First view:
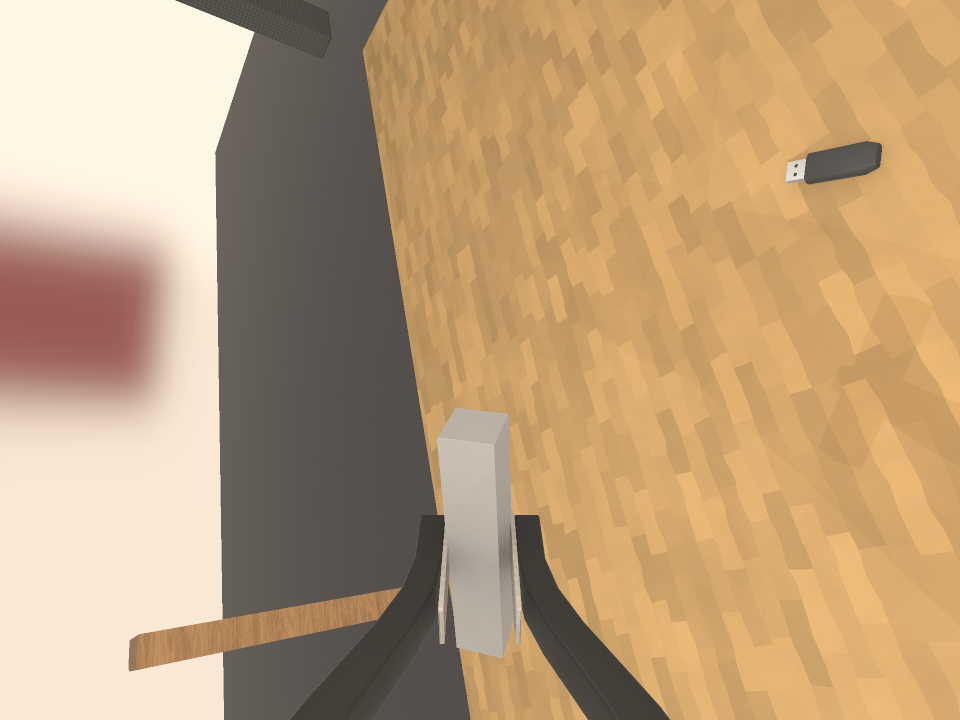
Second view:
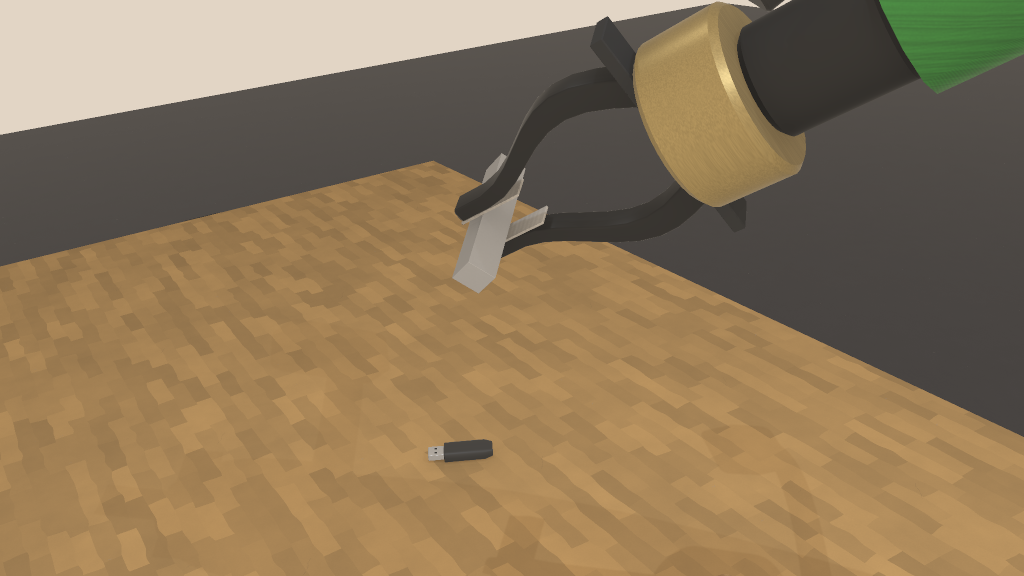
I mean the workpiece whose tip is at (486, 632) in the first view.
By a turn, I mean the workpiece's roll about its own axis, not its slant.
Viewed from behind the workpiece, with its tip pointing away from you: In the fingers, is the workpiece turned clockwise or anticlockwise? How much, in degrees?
Clockwise, 16 degrees
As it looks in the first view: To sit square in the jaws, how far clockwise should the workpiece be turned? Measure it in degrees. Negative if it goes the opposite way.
-16
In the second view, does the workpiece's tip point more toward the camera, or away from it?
Toward
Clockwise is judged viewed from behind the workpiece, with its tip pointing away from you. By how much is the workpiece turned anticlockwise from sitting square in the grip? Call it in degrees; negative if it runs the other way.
-16
